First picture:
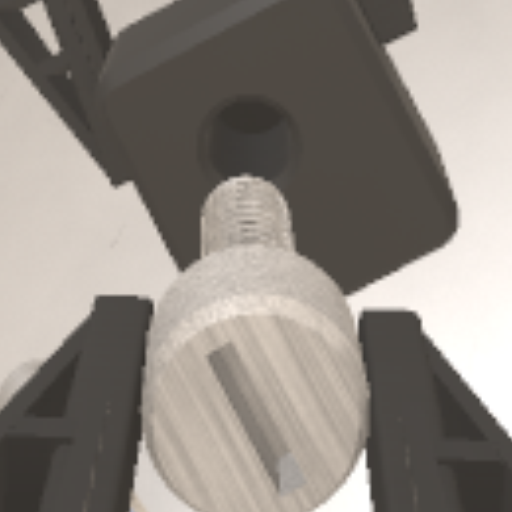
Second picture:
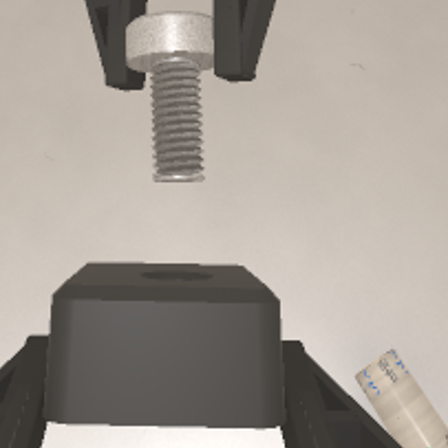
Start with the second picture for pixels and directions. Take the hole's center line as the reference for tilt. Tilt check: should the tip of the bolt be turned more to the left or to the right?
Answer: left
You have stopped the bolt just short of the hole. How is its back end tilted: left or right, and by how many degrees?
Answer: Left, 3°
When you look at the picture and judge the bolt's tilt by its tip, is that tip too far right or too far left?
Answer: The tip is too far right.
